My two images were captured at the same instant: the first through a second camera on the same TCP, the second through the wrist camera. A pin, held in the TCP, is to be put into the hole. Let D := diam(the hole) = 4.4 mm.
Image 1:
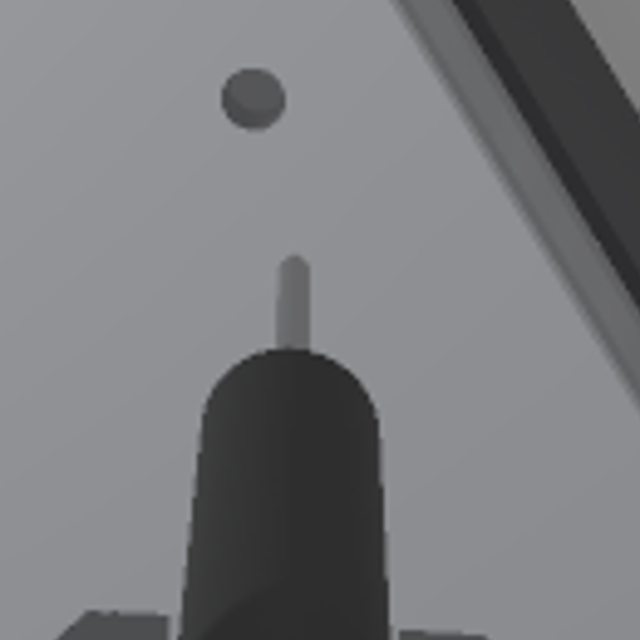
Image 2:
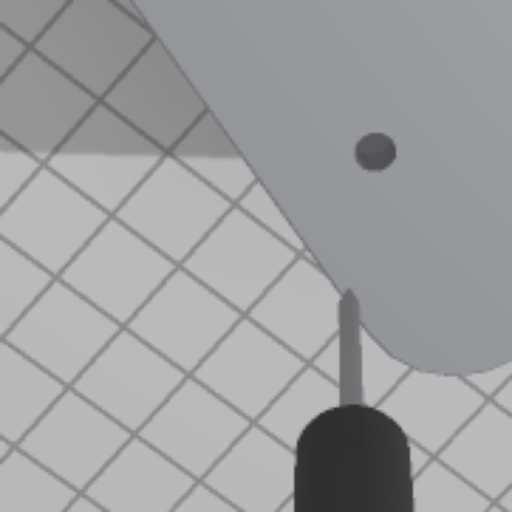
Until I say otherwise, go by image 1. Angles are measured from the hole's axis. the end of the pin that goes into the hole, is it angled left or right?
left

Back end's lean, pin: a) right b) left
a

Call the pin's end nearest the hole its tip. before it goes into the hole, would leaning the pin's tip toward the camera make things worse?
no
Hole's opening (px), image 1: [253, 99]
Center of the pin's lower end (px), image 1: [295, 255]
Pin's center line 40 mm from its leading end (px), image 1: [286, 581]
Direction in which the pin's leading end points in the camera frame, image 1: [0.11, -0.12, 0.99]
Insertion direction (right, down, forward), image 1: [0.18, -0.13, 0.97]
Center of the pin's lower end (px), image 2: [348, 288]
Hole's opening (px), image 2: [375, 152]
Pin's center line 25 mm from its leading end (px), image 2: [352, 457]
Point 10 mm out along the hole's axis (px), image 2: [385, 194]
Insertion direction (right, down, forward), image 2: [-0.07, -0.23, 0.97]
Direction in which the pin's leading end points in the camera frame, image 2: [0.00, -0.25, 0.97]
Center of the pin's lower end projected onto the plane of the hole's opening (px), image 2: [325, 152]
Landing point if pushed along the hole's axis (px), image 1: [331, 105]
